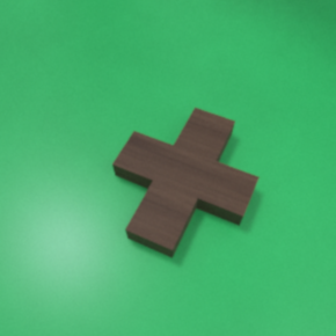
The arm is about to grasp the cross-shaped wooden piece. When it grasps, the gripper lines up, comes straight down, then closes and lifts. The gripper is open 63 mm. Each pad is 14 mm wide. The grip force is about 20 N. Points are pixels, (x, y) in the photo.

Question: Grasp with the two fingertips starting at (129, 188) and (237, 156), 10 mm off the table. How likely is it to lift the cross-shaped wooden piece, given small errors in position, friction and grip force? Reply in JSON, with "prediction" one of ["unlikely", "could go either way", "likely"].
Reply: {"prediction": "could go either way"}
